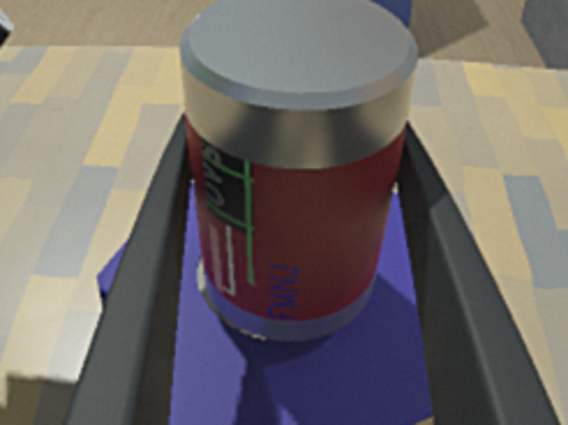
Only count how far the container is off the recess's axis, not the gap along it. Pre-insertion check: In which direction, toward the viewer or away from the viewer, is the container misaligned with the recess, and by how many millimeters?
Toward the viewer, 6.2 mm
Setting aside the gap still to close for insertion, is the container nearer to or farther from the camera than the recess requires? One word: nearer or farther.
nearer
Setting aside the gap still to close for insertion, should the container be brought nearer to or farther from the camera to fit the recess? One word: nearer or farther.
farther
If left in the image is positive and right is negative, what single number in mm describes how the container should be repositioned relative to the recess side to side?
+2.8 mm
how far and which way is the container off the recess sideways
2.8 mm right
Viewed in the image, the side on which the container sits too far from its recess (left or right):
Right
